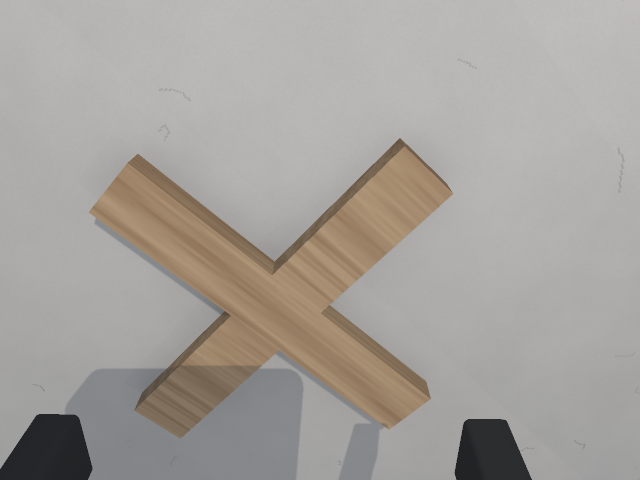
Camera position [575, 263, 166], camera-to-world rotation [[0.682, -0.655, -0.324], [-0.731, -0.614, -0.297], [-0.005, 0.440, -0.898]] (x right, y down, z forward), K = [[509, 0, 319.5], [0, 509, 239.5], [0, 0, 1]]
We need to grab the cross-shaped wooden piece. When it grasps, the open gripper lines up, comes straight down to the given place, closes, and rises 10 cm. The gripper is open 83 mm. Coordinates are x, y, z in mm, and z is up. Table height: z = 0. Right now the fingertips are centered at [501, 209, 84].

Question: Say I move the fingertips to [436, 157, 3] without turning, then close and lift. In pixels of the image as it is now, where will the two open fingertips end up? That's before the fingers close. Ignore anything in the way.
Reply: [187, 431] and [376, 433]

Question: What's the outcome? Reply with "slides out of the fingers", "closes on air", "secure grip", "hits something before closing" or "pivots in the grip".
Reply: hits something before closing

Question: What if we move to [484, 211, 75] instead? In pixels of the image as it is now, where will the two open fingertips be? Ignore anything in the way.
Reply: [58, 445] and [390, 449]
